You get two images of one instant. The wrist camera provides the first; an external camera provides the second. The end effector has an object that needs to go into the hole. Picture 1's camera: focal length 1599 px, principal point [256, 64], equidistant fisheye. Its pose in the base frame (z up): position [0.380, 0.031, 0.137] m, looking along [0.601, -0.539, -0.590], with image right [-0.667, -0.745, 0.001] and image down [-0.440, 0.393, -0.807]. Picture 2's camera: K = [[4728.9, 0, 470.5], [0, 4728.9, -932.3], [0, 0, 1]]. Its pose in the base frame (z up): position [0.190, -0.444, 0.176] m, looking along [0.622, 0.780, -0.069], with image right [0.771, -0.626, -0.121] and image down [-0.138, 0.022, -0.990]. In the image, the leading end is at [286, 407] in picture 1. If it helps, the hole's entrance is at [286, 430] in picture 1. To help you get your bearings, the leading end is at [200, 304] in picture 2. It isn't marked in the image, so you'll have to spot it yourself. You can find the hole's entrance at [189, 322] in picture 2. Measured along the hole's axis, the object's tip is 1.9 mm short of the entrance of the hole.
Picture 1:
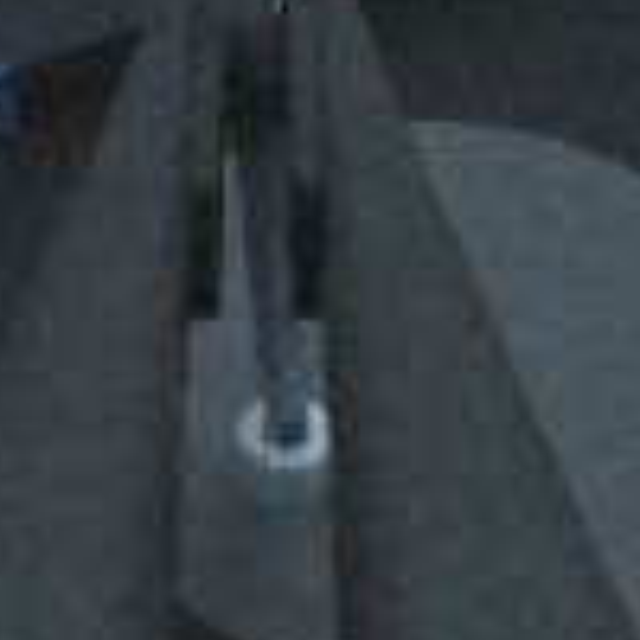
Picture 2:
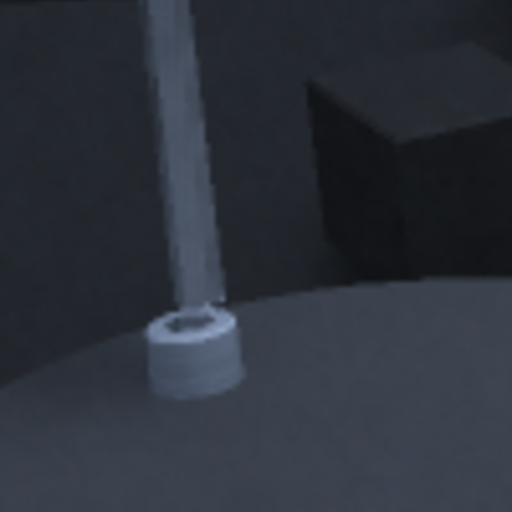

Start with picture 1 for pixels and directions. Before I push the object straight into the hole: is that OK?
Not yet. Tilt the object's top 4 deg right, pivoting on its leading end. Move the object 1.4 mm closer to the camera. Then guide it straight in.
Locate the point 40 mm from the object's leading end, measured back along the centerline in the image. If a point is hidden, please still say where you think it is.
[256, 86]
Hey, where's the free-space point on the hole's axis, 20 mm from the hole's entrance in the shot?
[289, 286]
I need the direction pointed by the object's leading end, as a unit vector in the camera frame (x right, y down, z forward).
[0.07, 0.80, 0.59]
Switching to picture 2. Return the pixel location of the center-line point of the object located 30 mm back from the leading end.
[165, 16]
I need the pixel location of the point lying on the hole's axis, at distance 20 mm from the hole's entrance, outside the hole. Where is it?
[165, 134]
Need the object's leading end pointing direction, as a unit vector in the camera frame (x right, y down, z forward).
[0.12, 0.99, -0.01]
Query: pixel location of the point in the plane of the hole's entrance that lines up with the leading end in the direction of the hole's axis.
[202, 321]
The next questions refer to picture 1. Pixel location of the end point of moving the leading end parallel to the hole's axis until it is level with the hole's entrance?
[286, 419]
